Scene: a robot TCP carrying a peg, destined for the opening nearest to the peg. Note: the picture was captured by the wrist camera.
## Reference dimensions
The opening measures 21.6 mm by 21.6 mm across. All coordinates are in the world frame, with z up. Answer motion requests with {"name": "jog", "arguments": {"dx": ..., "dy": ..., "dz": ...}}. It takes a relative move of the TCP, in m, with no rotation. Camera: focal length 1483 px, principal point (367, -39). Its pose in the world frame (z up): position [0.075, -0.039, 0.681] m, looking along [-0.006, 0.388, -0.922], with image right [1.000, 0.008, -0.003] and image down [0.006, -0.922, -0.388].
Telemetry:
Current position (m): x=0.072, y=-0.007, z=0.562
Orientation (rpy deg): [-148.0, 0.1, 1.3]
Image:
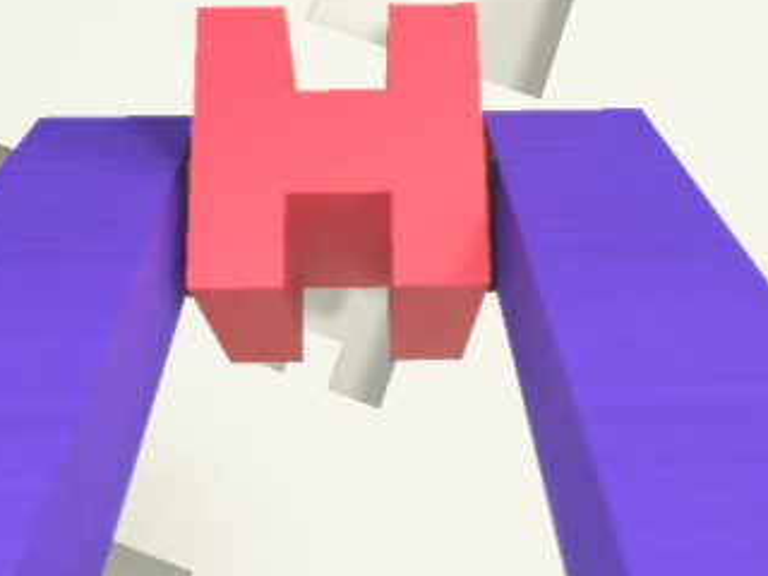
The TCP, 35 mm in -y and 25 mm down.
{"name": "jog", "arguments": {"dx": 0.000, "dy": -0.035, "dz": -0.025}}
